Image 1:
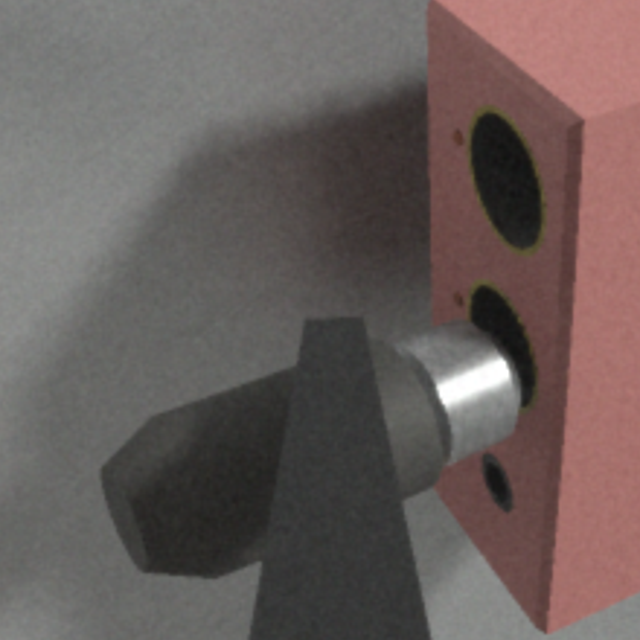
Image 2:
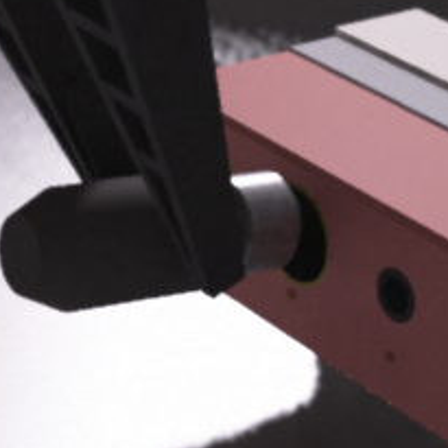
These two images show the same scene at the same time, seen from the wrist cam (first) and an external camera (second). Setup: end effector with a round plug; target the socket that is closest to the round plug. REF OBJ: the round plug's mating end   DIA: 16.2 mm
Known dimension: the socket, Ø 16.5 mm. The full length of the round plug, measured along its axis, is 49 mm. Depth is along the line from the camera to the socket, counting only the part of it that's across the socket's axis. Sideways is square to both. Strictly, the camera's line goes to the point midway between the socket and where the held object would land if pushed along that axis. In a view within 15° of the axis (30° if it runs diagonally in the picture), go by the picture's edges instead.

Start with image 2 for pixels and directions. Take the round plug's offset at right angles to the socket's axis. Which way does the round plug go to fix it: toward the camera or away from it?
Away from the camera, 2.1 mm.

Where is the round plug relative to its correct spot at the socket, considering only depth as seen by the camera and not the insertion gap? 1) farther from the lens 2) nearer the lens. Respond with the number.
2

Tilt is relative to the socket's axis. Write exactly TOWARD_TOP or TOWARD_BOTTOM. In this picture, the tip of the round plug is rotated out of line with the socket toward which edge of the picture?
TOWARD_BOTTOM

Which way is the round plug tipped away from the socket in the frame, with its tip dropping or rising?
dropping

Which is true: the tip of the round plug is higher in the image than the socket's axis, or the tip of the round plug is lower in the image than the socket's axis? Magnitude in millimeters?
3.3 mm higher
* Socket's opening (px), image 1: [501, 346]
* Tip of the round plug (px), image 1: [492, 373]
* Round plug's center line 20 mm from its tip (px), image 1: [352, 432]
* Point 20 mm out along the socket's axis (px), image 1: [356, 397]
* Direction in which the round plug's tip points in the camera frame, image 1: [0.86, -0.21, 0.47]
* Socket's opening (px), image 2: [295, 235]
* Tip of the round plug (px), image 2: [280, 218]
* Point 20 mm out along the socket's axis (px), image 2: [198, 264]
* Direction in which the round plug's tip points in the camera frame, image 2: [0.77, -0.09, 0.63]
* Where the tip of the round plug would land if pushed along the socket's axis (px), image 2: [297, 213]
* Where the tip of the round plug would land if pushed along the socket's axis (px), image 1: [517, 364]

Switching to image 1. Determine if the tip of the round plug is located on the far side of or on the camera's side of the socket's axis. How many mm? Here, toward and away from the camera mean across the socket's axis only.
2.8 mm to the camera's side

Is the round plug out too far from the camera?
No
